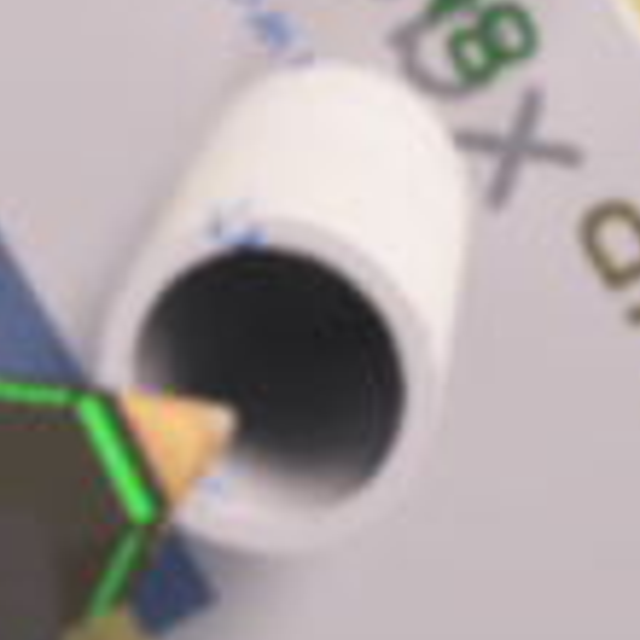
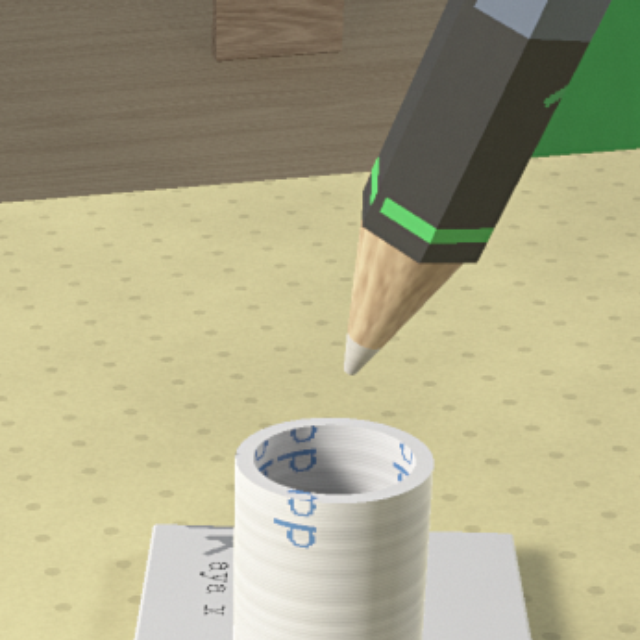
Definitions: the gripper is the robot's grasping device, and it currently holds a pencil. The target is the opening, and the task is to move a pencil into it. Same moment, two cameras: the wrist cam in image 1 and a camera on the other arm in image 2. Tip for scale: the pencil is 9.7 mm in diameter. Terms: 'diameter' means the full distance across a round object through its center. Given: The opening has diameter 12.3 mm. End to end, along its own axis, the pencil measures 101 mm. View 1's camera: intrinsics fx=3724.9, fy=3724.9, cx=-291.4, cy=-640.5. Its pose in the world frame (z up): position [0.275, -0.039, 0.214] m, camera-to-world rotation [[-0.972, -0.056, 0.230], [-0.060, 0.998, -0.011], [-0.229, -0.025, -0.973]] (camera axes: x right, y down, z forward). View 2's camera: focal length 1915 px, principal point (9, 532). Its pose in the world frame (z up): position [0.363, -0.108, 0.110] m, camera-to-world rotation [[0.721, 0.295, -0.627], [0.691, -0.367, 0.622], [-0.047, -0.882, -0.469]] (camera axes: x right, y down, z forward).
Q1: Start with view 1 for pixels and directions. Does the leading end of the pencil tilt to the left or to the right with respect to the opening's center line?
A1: Right

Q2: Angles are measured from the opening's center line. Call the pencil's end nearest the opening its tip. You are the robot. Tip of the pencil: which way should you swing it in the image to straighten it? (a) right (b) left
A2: b
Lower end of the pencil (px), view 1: (223, 420)
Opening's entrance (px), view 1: (267, 382)
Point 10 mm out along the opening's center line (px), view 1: (247, 440)
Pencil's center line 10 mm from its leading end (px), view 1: (106, 471)
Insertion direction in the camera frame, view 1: [0.23, 0.02, 0.97]
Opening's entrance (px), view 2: (333, 458)
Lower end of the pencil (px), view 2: (349, 370)
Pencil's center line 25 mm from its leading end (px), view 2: (489, 81)
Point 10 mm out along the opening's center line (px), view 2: (338, 337)
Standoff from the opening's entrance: 7.6 mm
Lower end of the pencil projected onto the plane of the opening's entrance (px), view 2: (346, 463)
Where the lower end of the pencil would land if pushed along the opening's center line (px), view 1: (240, 377)

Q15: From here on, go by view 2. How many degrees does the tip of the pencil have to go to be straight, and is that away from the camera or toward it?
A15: 12°, toward the camera

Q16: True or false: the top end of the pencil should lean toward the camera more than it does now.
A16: False
